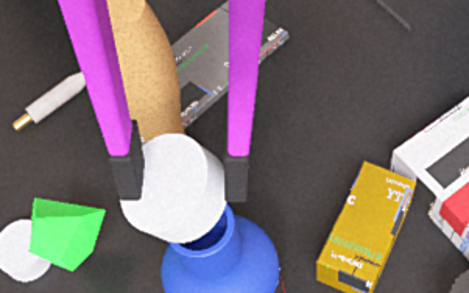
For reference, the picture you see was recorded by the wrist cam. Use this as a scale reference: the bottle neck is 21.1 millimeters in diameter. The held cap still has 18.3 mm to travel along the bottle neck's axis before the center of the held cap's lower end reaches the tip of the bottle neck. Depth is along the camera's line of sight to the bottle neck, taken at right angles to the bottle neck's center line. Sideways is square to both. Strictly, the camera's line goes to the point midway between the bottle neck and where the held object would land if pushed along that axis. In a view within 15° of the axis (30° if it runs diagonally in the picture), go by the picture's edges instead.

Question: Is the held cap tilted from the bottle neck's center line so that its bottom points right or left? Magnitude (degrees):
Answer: Right, 21°
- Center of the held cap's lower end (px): [185, 195]
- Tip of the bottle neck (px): [199, 224]
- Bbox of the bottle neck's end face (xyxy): [166, 194, 232, 255]
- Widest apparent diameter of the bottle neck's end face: 67 px
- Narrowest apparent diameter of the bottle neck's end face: 59 px
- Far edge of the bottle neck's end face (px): [187, 198]
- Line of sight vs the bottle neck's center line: 29°
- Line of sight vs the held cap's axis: 37°
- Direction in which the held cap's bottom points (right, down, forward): [0.50, 0.23, 0.83]
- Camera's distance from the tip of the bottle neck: 17.2 cm
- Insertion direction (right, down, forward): [0.20, 0.41, 0.89]
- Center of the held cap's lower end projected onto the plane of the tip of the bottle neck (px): [198, 224]
